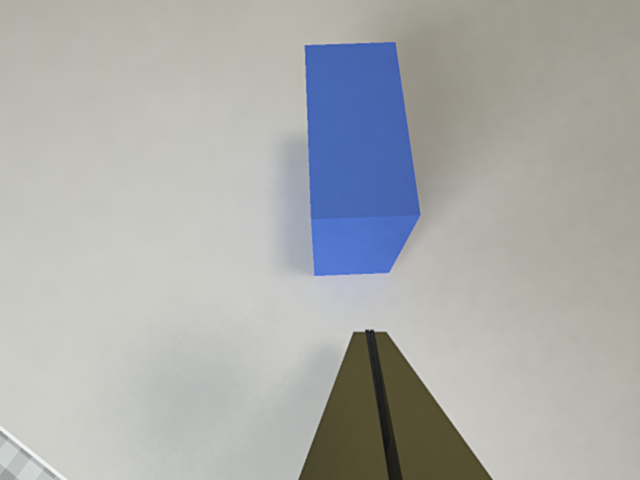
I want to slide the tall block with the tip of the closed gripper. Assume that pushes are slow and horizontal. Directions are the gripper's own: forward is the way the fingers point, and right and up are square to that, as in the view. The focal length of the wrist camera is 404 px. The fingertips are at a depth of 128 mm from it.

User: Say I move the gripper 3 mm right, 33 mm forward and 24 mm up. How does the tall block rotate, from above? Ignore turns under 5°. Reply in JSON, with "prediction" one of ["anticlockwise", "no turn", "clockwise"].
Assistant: {"prediction": "no turn"}

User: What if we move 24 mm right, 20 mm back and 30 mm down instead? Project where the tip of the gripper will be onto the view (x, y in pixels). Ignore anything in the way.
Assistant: (444, 461)

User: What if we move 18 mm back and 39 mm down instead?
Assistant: (365, 468)

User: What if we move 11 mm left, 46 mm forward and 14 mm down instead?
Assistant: (329, 285)

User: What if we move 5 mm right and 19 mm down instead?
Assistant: (378, 384)

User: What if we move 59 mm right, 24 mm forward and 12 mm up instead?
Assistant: (532, 270)

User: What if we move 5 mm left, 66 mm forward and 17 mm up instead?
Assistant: (344, 201)
